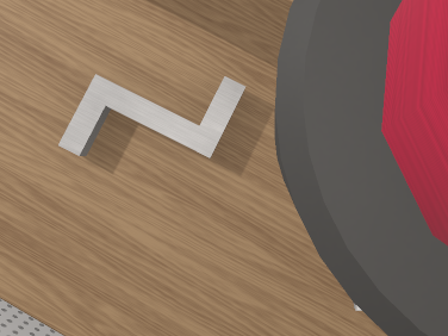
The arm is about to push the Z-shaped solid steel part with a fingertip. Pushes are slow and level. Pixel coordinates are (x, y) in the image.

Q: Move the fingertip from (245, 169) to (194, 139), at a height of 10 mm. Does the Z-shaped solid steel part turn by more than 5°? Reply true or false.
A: false
